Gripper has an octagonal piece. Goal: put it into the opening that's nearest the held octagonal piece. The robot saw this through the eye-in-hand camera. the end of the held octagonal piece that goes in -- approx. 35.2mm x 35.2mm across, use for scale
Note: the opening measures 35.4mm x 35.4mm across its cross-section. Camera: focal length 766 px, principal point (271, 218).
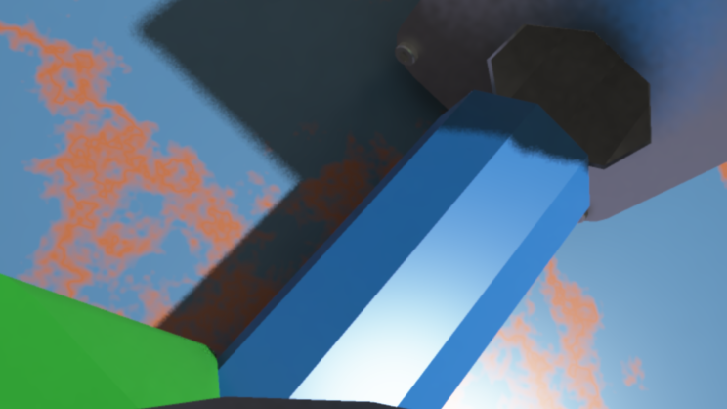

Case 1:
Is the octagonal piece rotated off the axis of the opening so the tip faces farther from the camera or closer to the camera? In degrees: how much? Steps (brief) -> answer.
If it were straight, the octagonal piece would be seen about 51° from end-on
It's seen about 51° from end-on
Its back end leans 51 - 51 = 0°
Final answer: 0°
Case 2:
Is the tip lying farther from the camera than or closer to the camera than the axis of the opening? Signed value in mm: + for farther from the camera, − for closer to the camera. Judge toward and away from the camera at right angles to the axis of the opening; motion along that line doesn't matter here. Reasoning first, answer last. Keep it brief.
Tip at (512, 159), opening at (565, 99)
Gap along the axis ≈ 15.0 mm
Pushed straight in, it lands at (545, 119)
Its miss has a component of 27.6 px farther from the camera
Scale that way ≈ 3.21 px/mm
Offset = 27.6 / 3.21 = 8.6 mm
Final answer: 8.6
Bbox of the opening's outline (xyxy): [490, 27, 648, 165]
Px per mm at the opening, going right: 4.6
